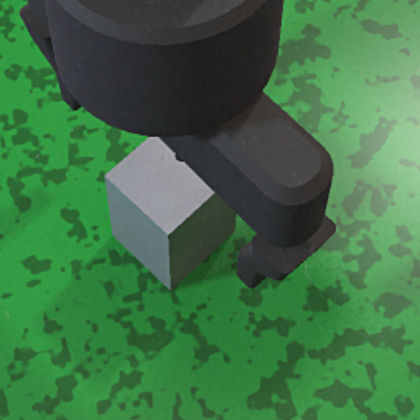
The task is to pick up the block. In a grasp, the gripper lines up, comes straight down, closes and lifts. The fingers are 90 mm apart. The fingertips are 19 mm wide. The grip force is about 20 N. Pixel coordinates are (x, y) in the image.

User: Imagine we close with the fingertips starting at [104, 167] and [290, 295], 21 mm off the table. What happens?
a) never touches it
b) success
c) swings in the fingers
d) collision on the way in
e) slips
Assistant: b
